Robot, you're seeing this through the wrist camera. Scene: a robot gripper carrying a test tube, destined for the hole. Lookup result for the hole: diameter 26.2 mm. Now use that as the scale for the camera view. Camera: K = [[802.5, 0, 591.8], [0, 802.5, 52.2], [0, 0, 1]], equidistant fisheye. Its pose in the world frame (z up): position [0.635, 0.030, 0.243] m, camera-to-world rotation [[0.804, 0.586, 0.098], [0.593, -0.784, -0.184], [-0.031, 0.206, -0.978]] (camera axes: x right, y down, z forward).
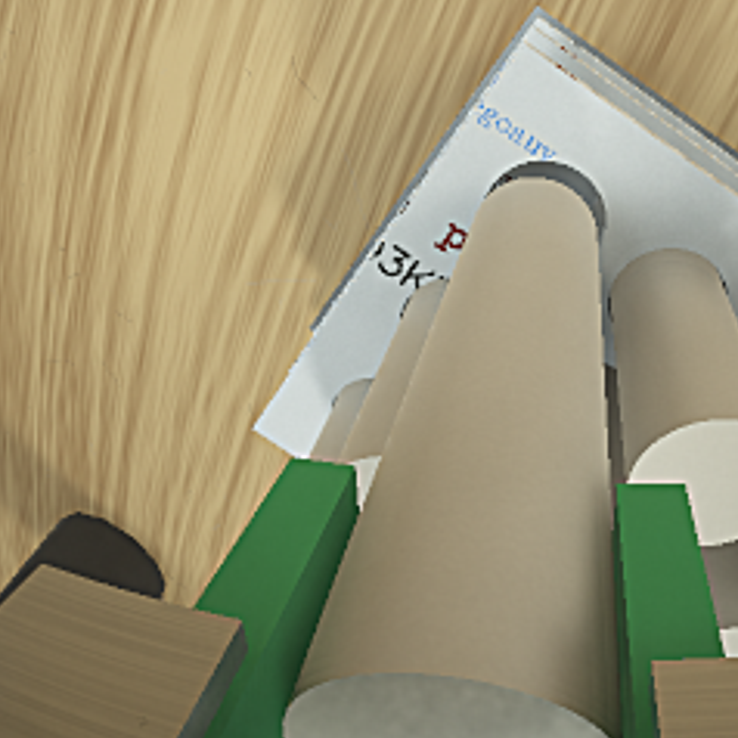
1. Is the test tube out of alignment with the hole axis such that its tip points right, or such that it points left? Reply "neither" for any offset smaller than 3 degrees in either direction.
neither
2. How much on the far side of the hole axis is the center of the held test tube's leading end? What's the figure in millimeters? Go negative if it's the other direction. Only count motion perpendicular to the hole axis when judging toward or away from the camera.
0.2
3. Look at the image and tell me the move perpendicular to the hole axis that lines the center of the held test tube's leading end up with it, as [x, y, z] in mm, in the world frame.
[1.2, 0.9, -0.1]
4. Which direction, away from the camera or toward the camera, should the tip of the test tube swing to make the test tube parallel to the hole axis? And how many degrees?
toward, 0.7 degrees
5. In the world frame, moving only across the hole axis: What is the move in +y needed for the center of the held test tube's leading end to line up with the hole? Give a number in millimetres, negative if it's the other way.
0.9
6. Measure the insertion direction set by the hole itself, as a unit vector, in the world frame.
[0.00, -0.08, -1.00]
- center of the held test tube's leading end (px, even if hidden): (534, 235)
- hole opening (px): (543, 220)
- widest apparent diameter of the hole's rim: 125 px
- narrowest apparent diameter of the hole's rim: 116 px
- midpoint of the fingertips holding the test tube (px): (486, 548)
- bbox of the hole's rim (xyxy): [481, 160, 606, 277]
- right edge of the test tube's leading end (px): (590, 243)
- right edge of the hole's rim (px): (605, 228)
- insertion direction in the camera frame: [-0.02, -0.14, 0.99]
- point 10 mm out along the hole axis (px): (541, 237)
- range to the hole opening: 16.9 cm
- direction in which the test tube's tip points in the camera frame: [-0.01, -0.13, 0.99]
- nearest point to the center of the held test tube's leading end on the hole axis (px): (541, 235)
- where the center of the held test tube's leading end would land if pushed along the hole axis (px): (536, 220)
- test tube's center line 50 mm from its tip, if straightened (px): (516, 362)
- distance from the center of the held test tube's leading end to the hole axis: 1.5 mm
